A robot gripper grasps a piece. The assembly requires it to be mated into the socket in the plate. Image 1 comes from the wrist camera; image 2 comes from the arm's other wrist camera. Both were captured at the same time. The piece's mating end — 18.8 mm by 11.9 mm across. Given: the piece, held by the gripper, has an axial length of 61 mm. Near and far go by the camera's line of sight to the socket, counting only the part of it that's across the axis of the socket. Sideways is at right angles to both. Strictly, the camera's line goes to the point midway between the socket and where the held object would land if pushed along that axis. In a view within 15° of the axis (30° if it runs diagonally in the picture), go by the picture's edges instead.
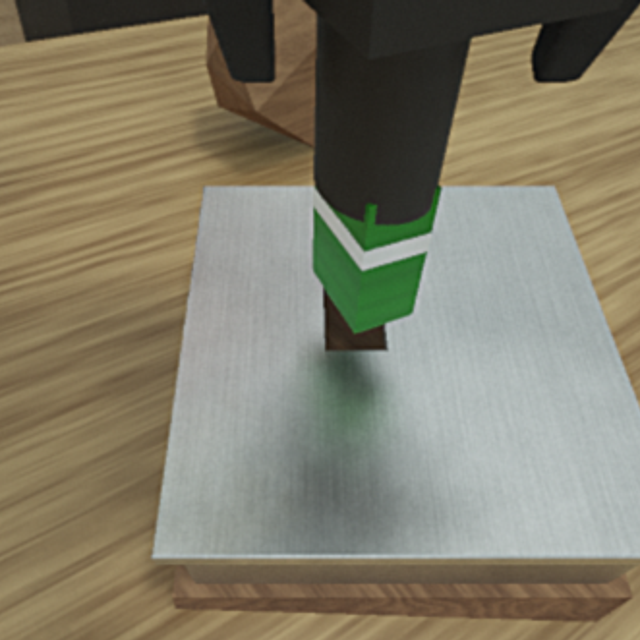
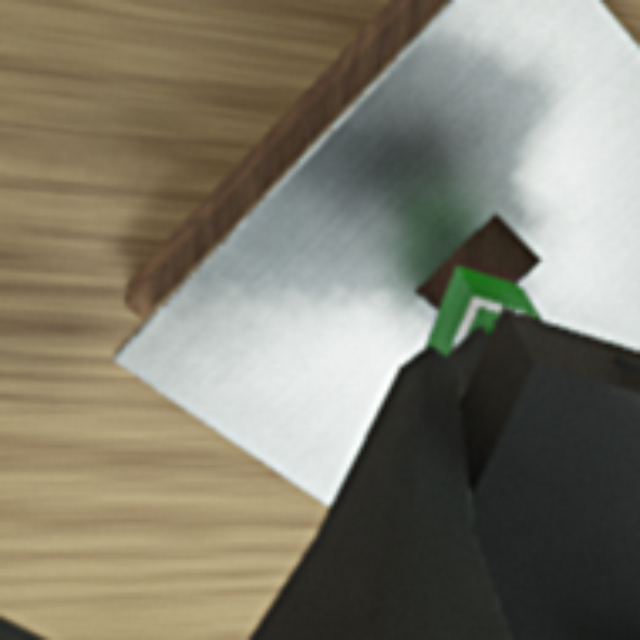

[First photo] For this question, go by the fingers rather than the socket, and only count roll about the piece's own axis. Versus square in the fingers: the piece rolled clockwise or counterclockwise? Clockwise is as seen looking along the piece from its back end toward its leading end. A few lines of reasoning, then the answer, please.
Across its leading end, its midline runs from (333, 302) to (386, 286)
Square in the fingers, that would run from (330, 294) to (390, 294)
So it's rolled about 23° counterclockwise
Final answer: counterclockwise

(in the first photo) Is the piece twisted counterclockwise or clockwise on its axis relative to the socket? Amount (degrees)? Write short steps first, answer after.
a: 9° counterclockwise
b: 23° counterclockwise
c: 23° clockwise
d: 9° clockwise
Across its leading end, its midline runs from (333, 302) to (386, 286)
Matched to the socket, that would run from (330, 294) to (390, 294)
So it's rolled about 23° counterclockwise
Final answer: b

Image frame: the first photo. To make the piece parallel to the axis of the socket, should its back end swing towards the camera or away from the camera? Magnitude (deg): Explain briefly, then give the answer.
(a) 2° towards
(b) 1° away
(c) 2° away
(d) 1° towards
Leading end at (360, 294)
30 mm back along its center line: (380, 125)
If it were straight, that would be at (382, 131)
The difference has a component of 5.1 px away from the camera
At about 3.94 px/mm, that's 5.1 / 3.94 = 1.3 mm
Its back end leans asin(1.3 / 30) = 2° that way, so its leading end points towards the camera
Final answer: a

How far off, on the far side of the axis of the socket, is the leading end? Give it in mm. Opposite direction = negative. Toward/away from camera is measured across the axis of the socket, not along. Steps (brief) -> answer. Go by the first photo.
The first photo: leading end at (360, 294), socket at (354, 315)
The second photo: leading end at (467, 324), socket at (479, 275)
Let g be the gap along the axis, d the offset away from the first photo's camera, and s the offset to the right in the first photo
s ≈ 0.7 mm
In the first photo it looks 4.0 mm out along the axis: 0.71 g + 0.7 d = 4.0
In the second photo it looks -5.1 mm across the axis (right is positive): 0.97 d + 0.23 s = -5.1
Solving: g = 11.0 mm, d = -5.4 mm
Final answer: -5.4
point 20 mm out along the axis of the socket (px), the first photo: (364, 234)
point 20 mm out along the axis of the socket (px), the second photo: (502, 326)
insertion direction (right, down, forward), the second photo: [-0.17, -0.46, 0.87]
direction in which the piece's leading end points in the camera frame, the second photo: [-0.20, -0.42, 0.88]
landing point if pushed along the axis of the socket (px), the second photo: (457, 296)
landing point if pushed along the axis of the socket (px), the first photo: (355, 334)

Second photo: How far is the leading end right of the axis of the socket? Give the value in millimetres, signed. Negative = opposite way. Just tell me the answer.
-5.0

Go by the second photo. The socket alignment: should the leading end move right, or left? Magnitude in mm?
right, 5.0 mm
